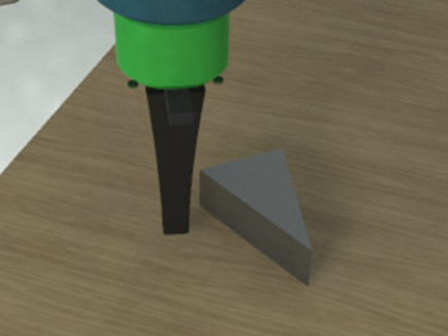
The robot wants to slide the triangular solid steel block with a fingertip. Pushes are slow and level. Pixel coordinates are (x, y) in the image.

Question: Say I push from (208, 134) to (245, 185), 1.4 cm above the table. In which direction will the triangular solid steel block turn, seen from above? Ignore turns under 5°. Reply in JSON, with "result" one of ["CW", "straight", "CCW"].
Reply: {"result": "straight"}

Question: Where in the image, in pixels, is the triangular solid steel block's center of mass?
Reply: (262, 205)

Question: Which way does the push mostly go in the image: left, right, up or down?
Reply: down
